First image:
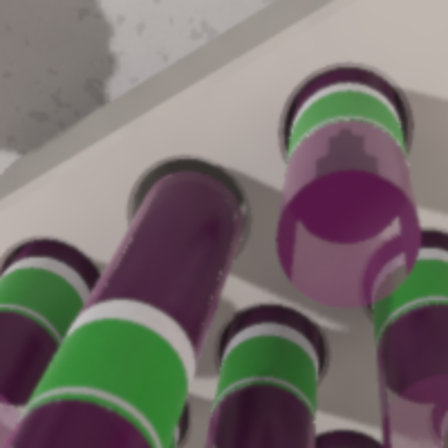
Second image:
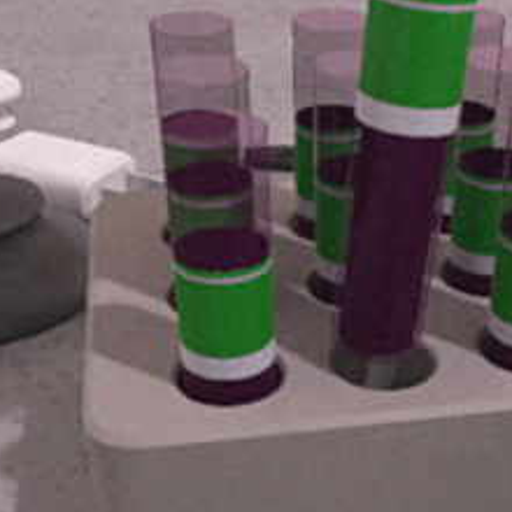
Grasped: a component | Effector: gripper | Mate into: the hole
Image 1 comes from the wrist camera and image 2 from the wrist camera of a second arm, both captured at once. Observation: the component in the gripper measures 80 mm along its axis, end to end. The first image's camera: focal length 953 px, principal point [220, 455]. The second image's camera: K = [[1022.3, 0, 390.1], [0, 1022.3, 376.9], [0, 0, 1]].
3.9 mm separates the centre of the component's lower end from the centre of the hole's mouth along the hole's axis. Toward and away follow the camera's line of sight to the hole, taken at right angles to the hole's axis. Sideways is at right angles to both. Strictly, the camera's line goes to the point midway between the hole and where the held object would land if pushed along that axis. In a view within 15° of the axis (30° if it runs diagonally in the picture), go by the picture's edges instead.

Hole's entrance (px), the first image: [188, 218]
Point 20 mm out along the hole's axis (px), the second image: [387, 259]

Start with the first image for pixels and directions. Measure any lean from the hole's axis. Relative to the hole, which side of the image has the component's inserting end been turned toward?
Right
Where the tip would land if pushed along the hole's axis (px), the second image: [374, 361]
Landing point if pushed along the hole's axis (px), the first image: [196, 209]
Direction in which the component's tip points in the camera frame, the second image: [-0.13, 0.85, 0.51]
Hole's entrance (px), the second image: [383, 358]

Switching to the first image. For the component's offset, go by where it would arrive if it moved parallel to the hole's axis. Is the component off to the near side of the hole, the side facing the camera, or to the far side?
near
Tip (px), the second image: [375, 342]
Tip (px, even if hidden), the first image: [193, 218]

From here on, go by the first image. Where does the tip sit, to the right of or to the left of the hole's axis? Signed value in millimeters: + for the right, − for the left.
0.7

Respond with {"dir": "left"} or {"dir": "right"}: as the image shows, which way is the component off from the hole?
{"dir": "right"}
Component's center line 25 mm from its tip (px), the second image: [393, 209]
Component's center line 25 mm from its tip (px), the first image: [157, 297]
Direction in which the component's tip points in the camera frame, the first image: [0.17, -0.61, 0.77]

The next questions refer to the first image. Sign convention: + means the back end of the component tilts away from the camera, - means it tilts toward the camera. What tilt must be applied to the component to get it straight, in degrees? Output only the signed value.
-6

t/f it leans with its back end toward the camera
false
